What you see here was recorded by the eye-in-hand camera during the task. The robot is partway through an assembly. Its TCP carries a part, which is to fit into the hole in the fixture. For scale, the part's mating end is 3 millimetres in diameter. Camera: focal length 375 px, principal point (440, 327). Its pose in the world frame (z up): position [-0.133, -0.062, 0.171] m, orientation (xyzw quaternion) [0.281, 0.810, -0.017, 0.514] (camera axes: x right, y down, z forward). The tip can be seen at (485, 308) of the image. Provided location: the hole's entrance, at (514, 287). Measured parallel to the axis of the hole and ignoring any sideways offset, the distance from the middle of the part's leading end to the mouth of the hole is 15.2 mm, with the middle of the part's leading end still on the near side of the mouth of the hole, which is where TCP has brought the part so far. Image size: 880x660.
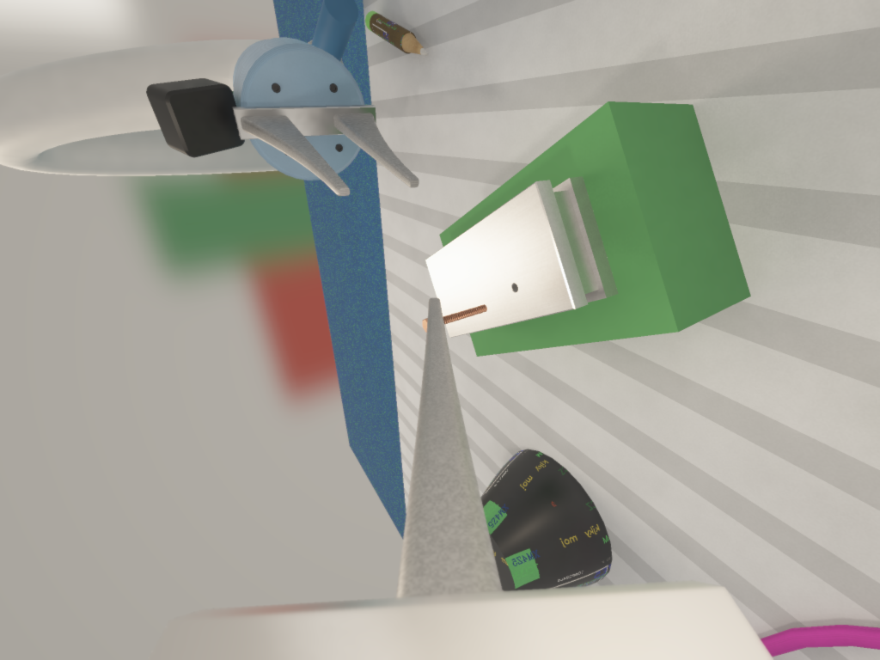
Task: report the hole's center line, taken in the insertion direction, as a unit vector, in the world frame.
[0.00, 0.00, -1.00]
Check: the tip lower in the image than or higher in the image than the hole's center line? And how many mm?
Lower, 4.2 mm
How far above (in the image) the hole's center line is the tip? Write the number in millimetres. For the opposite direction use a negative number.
-4.2
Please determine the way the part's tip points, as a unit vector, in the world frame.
[0.02, -0.01, -1.00]
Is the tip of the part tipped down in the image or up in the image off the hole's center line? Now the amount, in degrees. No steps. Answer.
0 degrees
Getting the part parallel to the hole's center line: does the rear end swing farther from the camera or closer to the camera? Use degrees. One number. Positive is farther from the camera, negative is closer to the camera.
1
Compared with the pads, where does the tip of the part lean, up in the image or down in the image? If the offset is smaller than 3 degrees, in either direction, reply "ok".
ok
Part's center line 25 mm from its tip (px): (427, 325)
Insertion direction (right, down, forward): [0.84, -0.26, 0.47]
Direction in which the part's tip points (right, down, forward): [0.83, -0.26, 0.49]
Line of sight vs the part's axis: 54 degrees
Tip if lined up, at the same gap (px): (483, 296)
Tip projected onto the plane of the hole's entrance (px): (515, 298)
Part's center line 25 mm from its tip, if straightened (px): (427, 325)
